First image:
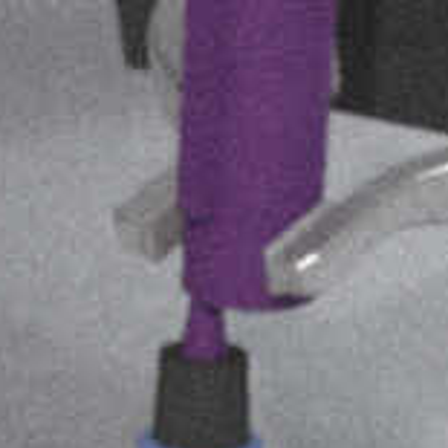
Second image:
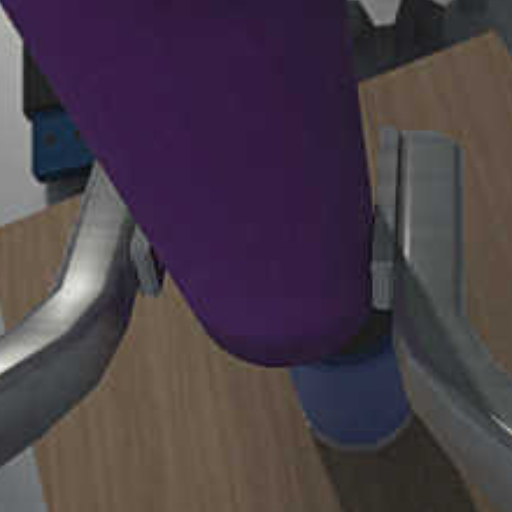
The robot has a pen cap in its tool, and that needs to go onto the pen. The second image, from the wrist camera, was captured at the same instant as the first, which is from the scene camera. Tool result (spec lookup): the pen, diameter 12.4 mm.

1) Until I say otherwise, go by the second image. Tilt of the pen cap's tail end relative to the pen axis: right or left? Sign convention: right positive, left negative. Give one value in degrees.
-1.0
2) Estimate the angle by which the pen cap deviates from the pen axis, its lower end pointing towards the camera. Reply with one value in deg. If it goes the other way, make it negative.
0.9
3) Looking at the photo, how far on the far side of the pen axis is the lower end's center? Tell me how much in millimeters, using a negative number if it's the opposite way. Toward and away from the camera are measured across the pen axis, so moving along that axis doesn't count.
-2.7
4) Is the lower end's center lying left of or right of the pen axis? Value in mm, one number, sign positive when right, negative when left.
-4.7
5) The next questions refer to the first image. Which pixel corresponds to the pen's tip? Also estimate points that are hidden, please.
(206, 294)
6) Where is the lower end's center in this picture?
(249, 291)
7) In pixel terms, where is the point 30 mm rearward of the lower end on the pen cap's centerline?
(262, 49)
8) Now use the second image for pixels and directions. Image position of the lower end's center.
(283, 269)
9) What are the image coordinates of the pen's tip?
(328, 229)
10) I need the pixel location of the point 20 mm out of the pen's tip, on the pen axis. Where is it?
(310, 129)
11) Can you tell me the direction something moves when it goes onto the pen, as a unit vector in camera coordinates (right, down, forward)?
[0.09, 0.55, 0.83]
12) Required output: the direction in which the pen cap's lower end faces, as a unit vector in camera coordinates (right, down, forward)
[0.11, 0.56, 0.82]
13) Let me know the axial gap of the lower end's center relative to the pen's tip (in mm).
0.3 mm
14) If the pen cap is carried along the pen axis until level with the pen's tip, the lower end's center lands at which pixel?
(283, 270)
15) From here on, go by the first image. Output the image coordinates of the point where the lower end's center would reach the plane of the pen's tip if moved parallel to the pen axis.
(249, 293)
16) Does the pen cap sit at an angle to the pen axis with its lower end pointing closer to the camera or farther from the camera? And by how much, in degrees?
farther, 1.1°
